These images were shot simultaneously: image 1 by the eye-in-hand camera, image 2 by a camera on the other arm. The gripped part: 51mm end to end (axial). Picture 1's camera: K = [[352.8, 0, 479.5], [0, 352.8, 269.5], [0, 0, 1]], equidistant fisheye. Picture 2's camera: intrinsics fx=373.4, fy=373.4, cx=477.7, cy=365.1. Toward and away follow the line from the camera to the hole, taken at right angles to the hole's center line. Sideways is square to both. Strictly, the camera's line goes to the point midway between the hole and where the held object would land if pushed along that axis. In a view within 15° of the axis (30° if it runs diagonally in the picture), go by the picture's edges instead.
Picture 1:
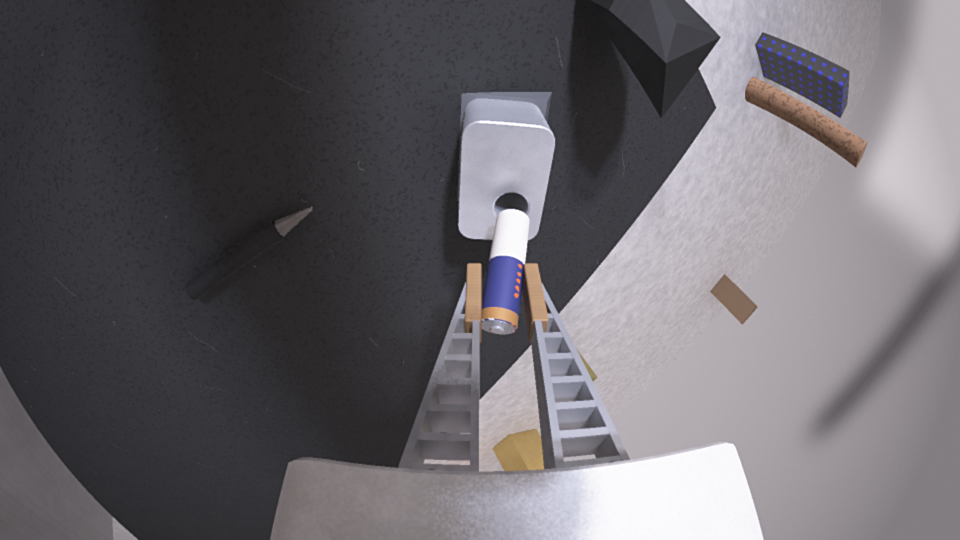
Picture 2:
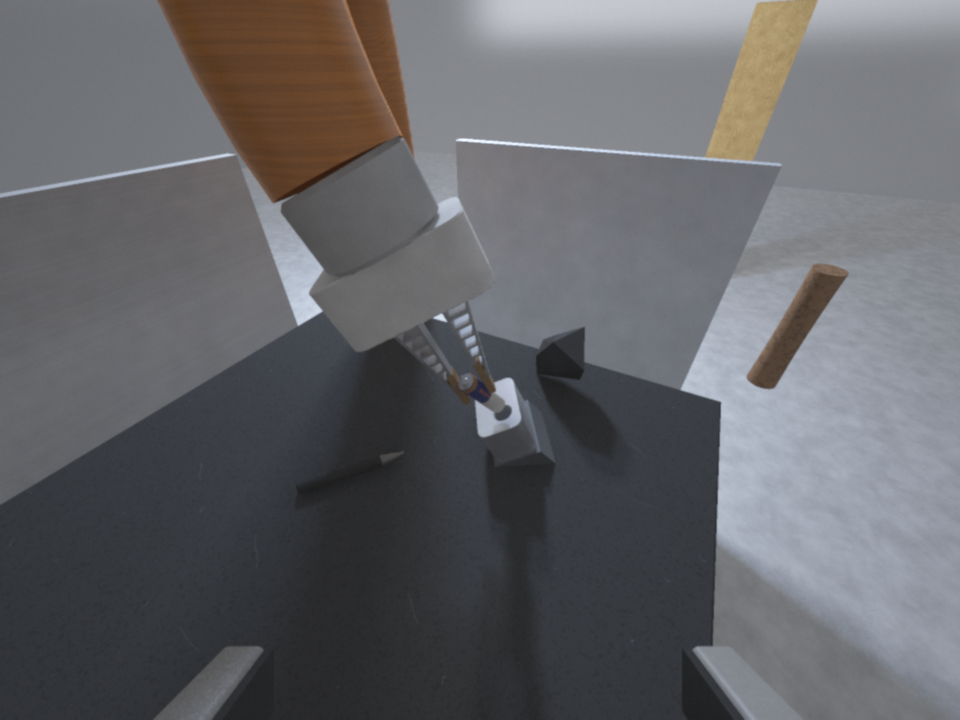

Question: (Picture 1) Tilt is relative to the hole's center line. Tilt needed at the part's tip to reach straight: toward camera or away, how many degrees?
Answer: Away, 15°

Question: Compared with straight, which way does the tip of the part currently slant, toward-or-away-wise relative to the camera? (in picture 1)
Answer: Toward the camera

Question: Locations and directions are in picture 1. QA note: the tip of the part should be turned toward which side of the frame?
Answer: Left
